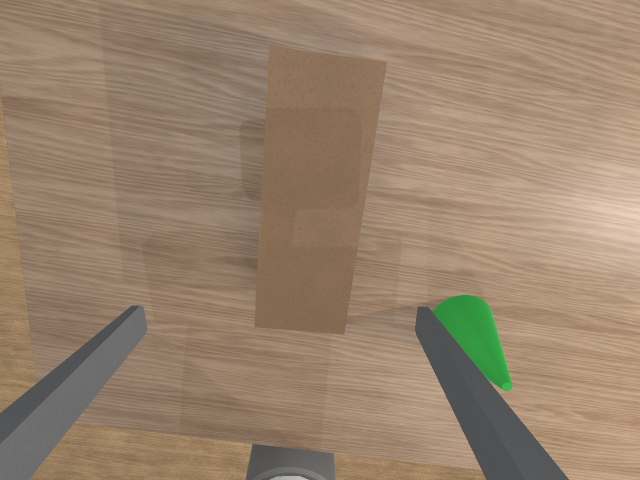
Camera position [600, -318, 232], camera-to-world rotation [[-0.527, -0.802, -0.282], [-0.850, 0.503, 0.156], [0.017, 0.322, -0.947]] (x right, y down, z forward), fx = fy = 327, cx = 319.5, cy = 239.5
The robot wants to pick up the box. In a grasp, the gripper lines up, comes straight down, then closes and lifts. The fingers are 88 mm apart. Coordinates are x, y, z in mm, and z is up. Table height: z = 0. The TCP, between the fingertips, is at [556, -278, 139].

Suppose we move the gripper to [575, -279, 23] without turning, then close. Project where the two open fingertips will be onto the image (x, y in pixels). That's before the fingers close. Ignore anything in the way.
[213, 196] and [350, 197]

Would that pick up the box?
No

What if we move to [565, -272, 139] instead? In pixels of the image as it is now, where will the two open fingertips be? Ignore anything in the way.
[111, 305] and [387, 305]
